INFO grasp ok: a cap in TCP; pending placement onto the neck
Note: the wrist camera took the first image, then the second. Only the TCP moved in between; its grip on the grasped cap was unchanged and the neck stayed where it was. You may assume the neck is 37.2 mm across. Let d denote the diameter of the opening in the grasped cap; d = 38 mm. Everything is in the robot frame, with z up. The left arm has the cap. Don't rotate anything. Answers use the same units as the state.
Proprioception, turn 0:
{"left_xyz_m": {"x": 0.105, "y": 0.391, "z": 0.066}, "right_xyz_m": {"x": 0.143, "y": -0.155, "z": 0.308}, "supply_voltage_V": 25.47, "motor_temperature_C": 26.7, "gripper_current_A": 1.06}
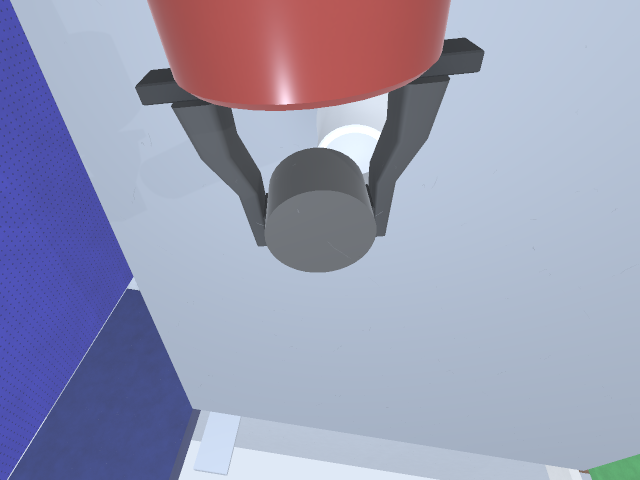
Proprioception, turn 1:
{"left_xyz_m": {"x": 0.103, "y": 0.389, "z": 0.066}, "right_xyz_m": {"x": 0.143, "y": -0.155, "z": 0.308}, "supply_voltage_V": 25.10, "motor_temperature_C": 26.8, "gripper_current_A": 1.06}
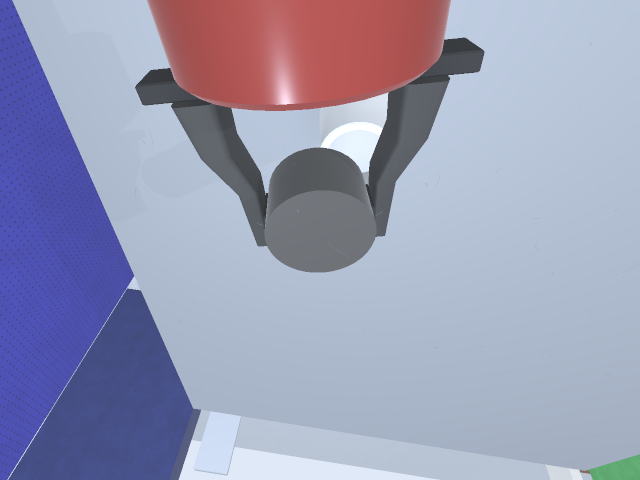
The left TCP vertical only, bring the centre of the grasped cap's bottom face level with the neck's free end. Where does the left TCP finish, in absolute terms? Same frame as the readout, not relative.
{"x": 0.103, "y": 0.389, "z": 0.043}

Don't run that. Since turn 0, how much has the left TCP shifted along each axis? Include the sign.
{"x": -0.002, "y": -0.002, "z": 0.000}

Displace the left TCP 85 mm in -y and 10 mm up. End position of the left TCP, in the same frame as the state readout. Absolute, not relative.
{"x": 0.103, "y": 0.304, "z": 0.076}
